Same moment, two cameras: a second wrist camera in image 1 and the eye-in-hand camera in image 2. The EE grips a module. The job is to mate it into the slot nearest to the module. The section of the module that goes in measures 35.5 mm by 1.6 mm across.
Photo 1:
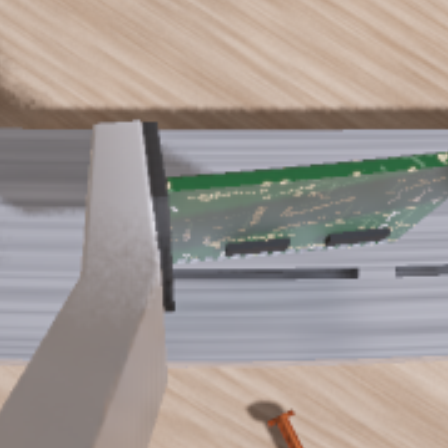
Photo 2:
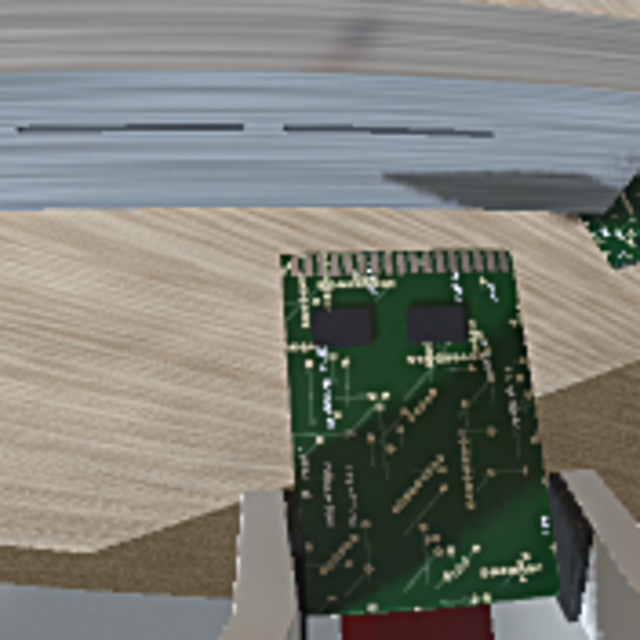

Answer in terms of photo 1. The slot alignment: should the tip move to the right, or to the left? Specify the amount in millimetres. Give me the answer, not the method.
2 mm left

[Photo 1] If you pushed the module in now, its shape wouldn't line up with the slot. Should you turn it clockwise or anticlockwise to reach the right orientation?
Turn it clockwise.
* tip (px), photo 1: (276, 249)
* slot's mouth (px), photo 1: (252, 274)
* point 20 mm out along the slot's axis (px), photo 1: (263, 256)
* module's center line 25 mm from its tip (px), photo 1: (298, 218)
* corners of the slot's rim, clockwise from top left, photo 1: (143, 268), (358, 266), (359, 278), (143, 280)
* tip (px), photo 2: (397, 252)
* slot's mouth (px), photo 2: (392, 130)
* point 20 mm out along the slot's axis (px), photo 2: (407, 238)
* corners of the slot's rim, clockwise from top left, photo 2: (283, 124), (497, 132), (494, 138), (282, 131)
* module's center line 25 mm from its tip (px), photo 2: (414, 408)
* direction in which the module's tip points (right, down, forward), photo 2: [-0.08, -0.93, 0.35]
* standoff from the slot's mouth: 22 mm
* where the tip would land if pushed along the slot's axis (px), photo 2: (380, 133)
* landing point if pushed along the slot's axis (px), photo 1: (262, 269)
